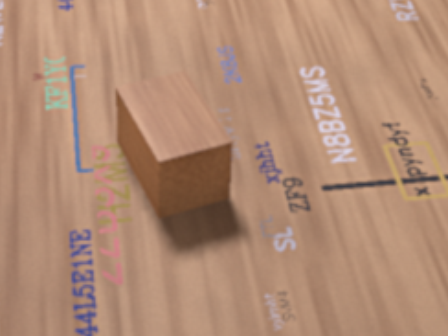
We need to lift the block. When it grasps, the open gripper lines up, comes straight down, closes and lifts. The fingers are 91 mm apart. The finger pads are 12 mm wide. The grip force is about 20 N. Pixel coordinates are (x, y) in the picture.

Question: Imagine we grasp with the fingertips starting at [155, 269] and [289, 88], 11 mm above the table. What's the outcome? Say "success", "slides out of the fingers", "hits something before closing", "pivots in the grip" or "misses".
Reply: slides out of the fingers
